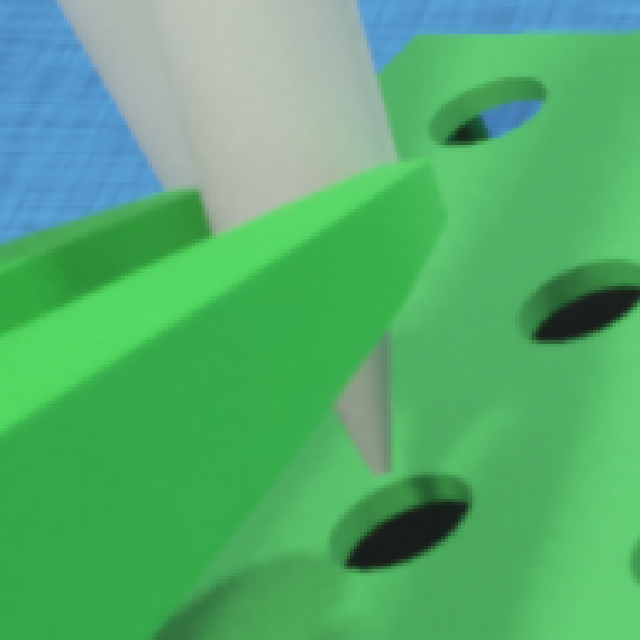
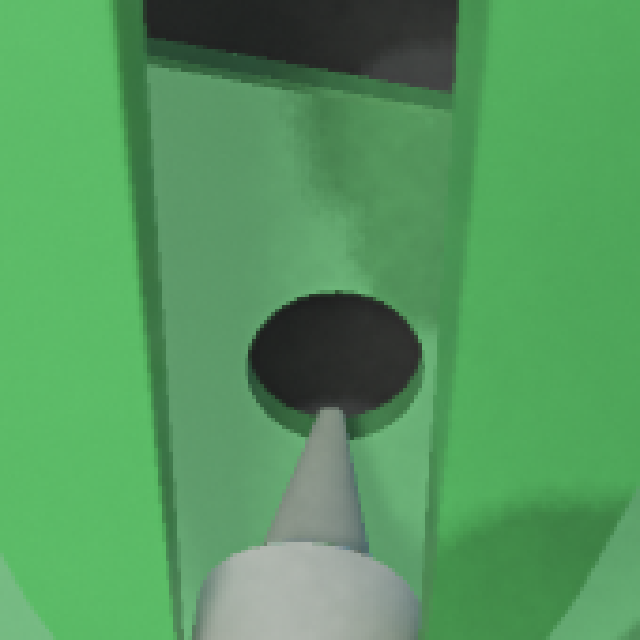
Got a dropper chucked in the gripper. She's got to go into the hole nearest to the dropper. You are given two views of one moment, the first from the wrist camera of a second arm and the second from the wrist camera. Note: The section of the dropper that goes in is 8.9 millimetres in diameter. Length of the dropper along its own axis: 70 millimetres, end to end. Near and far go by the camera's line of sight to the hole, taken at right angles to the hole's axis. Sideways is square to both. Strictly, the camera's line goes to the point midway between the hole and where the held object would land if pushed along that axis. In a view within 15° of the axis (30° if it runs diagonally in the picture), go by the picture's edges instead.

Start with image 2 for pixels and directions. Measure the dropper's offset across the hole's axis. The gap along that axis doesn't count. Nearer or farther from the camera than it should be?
farther

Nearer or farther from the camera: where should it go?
nearer

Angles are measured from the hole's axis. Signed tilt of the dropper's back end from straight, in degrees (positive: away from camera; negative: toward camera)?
+13°

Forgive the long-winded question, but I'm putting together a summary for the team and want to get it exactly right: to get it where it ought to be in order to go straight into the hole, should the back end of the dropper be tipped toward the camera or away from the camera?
Toward

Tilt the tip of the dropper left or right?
Left

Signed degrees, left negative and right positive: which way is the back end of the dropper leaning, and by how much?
-5°

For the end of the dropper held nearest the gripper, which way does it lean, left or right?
left
